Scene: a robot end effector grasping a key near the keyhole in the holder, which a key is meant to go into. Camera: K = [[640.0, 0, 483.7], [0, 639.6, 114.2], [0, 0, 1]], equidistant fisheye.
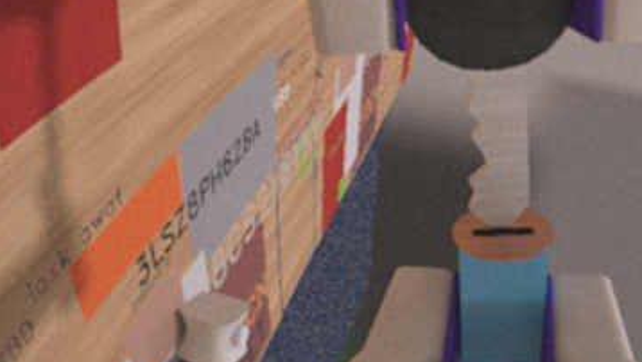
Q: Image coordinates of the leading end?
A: x=499, y=223

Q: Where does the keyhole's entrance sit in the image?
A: x=503, y=232

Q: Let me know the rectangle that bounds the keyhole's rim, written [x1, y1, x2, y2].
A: [472, 226, 535, 237]

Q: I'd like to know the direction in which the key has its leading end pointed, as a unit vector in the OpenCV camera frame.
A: [0.05, 0.95, 0.29]

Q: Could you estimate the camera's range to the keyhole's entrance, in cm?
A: 9.3 cm

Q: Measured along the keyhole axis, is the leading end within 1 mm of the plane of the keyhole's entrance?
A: yes

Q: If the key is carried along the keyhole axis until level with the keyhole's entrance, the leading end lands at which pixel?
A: x=499, y=225

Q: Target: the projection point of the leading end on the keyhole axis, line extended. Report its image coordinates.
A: x=503, y=230

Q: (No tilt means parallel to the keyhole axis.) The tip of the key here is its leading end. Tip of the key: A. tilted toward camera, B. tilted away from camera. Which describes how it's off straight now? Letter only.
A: A

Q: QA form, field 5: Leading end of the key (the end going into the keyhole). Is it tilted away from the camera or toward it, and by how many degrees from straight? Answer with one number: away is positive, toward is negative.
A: -6°

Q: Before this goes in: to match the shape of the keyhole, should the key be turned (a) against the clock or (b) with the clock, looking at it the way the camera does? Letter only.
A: b

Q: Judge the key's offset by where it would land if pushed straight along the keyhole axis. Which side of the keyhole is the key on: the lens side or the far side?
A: the far side
